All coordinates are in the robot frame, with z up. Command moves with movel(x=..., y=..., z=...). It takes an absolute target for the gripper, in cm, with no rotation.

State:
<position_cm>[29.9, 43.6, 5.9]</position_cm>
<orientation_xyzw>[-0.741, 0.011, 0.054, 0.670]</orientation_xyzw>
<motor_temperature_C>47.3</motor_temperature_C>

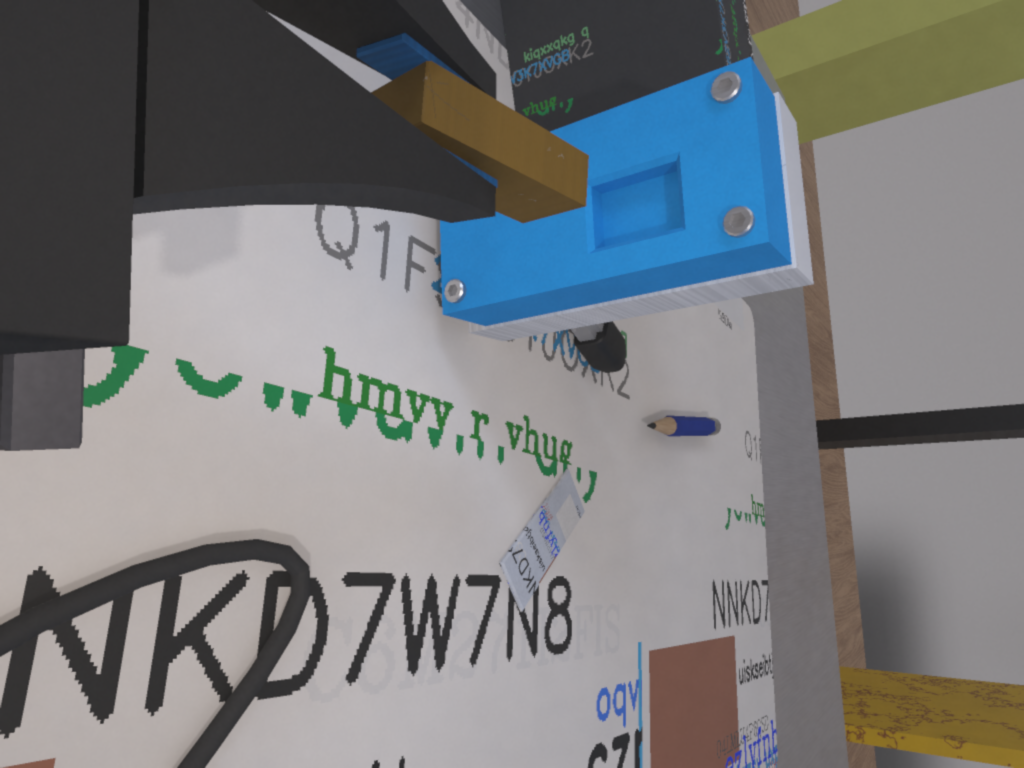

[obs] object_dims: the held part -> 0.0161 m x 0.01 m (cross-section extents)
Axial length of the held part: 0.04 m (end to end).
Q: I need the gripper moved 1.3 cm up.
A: movel(x=29.9, y=43.6, z=7.2)
